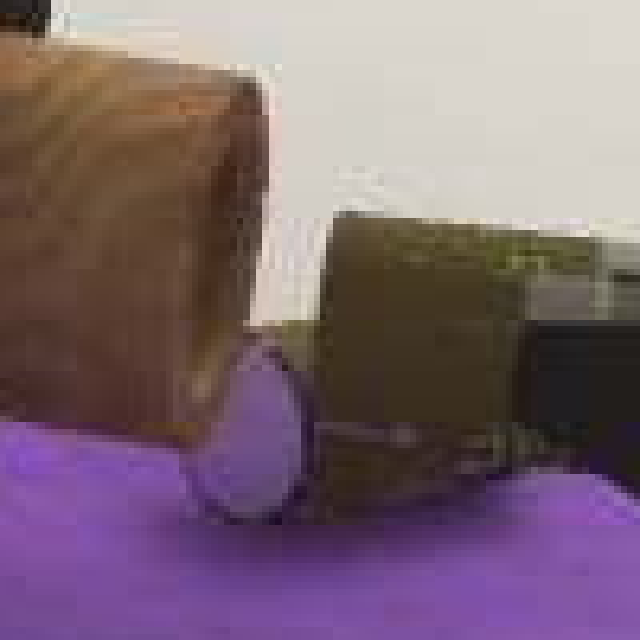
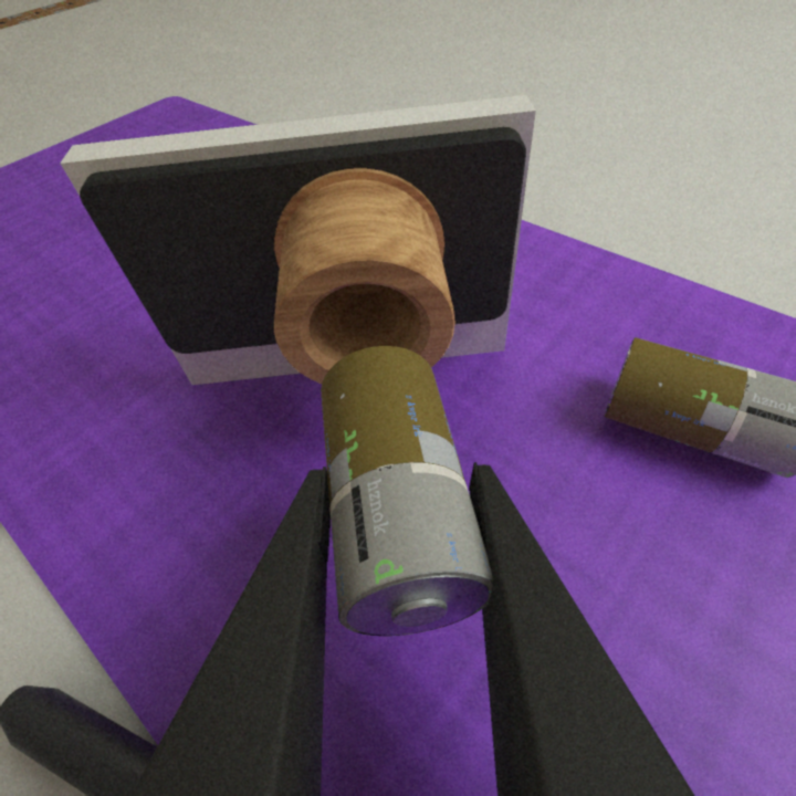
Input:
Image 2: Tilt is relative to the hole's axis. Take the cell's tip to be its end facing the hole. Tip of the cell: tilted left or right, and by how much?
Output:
Left by 4°
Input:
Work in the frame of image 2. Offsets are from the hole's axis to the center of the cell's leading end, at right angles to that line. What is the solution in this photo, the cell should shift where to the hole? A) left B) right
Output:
A
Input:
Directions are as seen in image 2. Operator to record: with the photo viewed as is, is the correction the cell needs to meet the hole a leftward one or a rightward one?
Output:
Leftward
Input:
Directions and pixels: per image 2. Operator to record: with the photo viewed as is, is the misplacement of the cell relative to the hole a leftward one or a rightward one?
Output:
Rightward
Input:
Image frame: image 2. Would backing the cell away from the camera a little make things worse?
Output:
Yes
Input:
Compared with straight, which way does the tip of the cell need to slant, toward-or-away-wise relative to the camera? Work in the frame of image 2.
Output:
Toward the camera
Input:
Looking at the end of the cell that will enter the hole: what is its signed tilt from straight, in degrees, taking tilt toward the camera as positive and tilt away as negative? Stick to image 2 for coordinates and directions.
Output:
-3°
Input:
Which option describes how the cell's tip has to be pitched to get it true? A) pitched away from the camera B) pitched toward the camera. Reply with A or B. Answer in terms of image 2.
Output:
B
